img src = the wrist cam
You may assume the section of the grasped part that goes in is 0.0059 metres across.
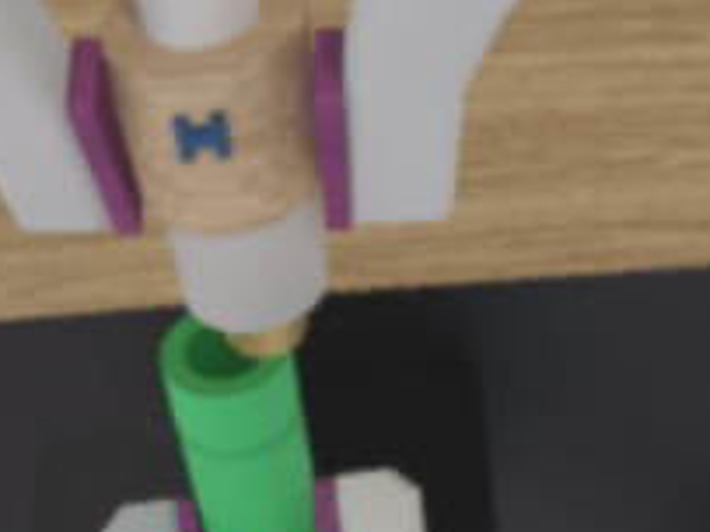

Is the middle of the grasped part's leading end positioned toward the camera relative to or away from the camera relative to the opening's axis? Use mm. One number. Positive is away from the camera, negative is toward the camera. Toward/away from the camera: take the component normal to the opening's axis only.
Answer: -1.9
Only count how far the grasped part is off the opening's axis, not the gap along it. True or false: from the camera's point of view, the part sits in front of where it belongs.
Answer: True
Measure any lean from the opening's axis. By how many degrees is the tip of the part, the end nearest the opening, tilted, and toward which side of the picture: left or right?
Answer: 2° to the right
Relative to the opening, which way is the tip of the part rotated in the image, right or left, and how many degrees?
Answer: Right, 2 degrees
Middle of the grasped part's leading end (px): [267, 330]
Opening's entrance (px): [224, 348]
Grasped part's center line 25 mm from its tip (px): [208, 51]
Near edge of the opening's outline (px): [230, 379]
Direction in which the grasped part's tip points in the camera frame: [0.02, 0.64, 0.77]
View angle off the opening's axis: 44 degrees
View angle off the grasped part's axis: 45 degrees
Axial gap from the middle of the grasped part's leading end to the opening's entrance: 3.0 mm
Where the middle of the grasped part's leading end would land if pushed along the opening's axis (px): [271, 357]
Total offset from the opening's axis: 3.9 mm
